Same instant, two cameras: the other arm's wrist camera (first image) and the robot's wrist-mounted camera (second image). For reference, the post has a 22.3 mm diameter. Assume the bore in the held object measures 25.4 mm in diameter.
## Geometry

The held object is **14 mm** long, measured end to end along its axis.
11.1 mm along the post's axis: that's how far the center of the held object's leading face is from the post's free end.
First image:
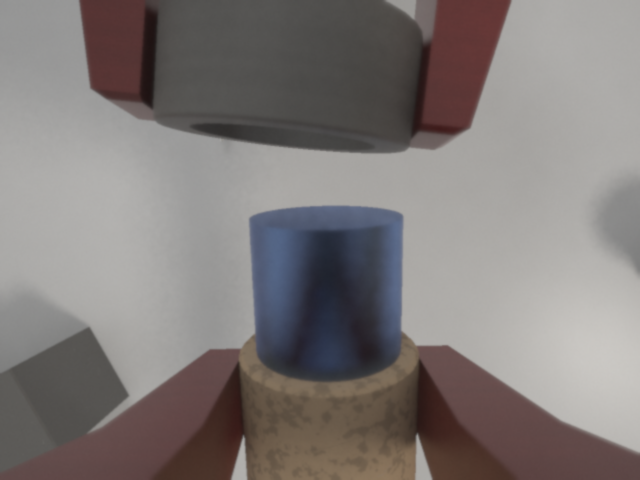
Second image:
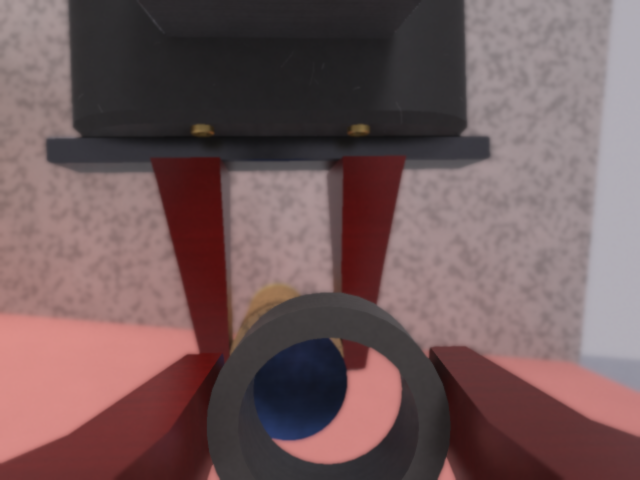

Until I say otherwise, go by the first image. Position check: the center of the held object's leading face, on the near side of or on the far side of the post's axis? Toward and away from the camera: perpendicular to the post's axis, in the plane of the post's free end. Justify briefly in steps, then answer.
The first image: leading end at [284, 138], post at [325, 215]
The second image: leading end at [327, 390], post at [291, 382]
Let g be the gap along the axis, d the offset away from the first image's camera, and s the offset to the right in the first image
s ≈ -5.6 mm
In the first image it looks 10.8 mm out along the axis: 0.99 g + 0.16 d + 0.01 s = 10.8
In the second image it looks 2.7 mm out along the axis: 0.26 g + 0.96 d - 0.12 s = 2.7
Solving: g = 11.1 mm, d = -0.9 mm
So: near side
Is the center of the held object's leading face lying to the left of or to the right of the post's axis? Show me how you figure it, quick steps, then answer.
Leading end at [284, 138], post at [325, 215]
Gap along the axis ≈ 11.1 mm
Pushed straight on, it lands at [287, 217]
Its miss has a component of 38.5 px left
Scale that way ≈ 6.91 px/mm
Offset = 38.5 / 6.91 = 5.6 mm
So: left
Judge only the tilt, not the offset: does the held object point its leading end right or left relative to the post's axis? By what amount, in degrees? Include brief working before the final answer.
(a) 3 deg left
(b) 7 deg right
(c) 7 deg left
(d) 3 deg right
Leading end at [284, 138]
10 mm back along its center line: [291, 63]
If it were straight, that would be at [281, 61]
The difference has a component of 9.4 px right
At about 7.44 px/mm, that's 9.4 / 7.44 = 1.3 mm
Its back end leans asin(1.3 / 10) = 7° that way, so its leading end points left
So: c
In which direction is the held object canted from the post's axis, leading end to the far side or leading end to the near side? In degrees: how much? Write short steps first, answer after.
If it were straight, the held object would be seen about 91° from end-on
It's seen about 95° from end-on
Its back end leans 95 - 91 = 4° to the far side, so its leading end points to the near side
So: 4 deg to the near side
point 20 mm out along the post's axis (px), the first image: [323, 71]
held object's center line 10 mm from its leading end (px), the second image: [328, 415]
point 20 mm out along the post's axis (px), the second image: [298, 417]
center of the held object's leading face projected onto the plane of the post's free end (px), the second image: [319, 374]
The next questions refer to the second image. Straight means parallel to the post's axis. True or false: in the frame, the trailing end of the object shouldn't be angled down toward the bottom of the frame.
True
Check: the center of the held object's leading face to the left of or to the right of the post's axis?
right
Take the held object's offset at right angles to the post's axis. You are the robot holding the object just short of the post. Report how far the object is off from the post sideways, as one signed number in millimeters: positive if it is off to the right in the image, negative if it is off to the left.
+5.5 mm
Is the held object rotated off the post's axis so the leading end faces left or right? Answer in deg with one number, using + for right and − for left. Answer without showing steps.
7
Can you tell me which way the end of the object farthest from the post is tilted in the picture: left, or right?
Left
